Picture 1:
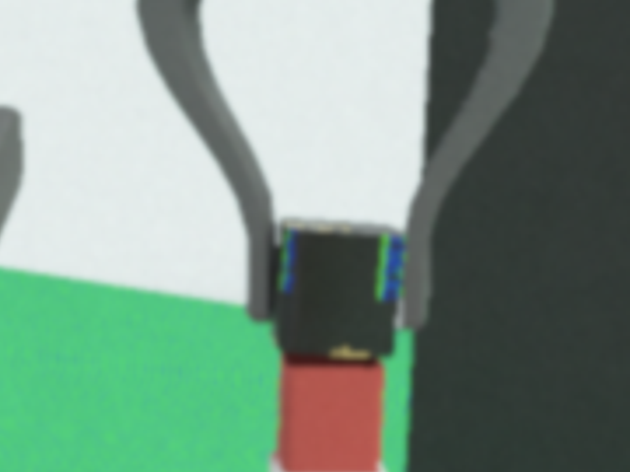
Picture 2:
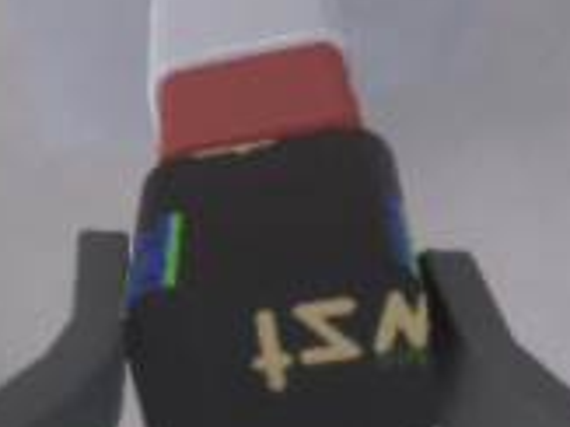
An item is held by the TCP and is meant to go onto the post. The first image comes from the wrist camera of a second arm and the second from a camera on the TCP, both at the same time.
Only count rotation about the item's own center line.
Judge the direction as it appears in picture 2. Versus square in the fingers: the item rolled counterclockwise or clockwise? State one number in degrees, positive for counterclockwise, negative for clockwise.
+16
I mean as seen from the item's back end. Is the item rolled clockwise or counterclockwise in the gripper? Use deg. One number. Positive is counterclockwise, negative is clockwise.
+16
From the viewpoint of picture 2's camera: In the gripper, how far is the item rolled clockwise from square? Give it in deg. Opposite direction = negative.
-16
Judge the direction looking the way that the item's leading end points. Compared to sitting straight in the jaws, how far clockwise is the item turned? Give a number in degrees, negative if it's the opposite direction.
-16
